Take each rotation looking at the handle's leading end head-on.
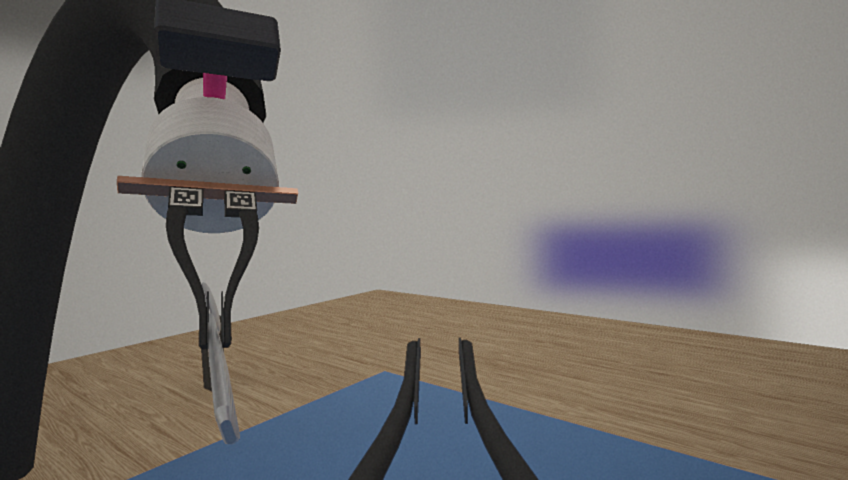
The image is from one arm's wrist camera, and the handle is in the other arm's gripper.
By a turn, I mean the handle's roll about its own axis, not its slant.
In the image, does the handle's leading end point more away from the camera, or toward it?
toward
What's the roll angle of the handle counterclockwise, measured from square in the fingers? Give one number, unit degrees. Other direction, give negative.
18
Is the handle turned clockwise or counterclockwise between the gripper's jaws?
counterclockwise
